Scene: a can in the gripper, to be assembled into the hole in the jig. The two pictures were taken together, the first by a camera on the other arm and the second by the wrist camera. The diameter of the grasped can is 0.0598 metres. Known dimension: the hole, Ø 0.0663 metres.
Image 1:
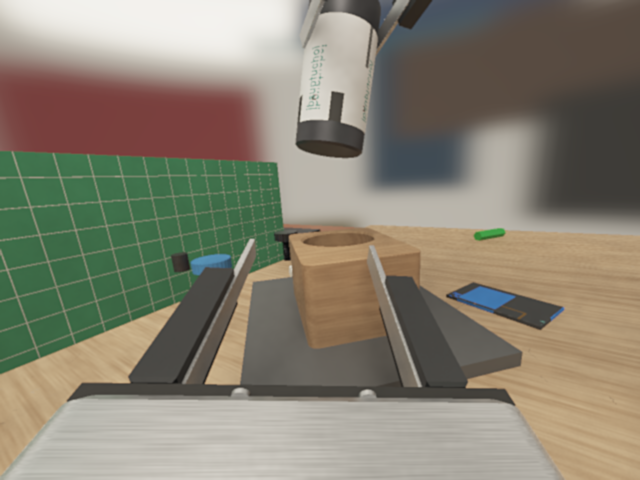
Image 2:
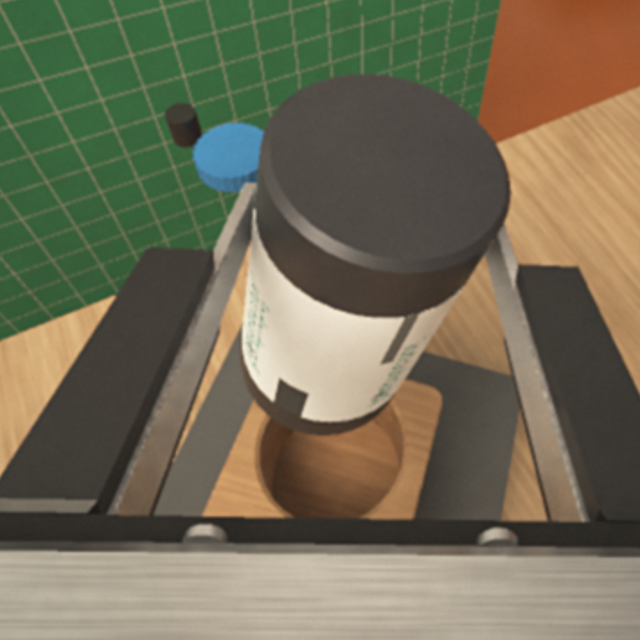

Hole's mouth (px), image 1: (338, 237)
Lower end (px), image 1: (328, 151)
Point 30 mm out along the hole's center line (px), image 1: (336, 205)
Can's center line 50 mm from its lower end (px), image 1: (335, 91)
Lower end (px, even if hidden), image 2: (323, 355)
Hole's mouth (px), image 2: (332, 445)
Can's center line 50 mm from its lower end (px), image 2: (346, 291)
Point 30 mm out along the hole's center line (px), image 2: (328, 423)
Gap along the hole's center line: 77 mm
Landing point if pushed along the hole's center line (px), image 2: (333, 424)
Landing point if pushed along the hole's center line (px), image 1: (333, 236)

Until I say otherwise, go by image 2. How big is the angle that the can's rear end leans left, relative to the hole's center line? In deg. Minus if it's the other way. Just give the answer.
-11

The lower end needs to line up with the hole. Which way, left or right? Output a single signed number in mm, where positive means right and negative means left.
-2

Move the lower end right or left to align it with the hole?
Left

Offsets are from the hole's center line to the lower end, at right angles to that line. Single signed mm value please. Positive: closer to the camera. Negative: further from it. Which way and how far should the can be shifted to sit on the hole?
10

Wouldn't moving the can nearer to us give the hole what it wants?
Yes

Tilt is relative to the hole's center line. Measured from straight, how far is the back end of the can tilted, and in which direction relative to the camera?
3°, toward the camera

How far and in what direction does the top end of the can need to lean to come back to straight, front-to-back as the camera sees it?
3° away from the camera

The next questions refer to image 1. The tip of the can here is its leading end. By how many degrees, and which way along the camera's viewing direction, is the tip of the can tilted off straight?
5° toward the camera

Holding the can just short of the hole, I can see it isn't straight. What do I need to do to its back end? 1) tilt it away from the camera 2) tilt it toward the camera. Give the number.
2

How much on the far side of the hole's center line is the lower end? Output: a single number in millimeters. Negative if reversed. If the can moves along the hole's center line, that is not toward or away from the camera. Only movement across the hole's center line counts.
8

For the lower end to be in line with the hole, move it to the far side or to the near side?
Near side
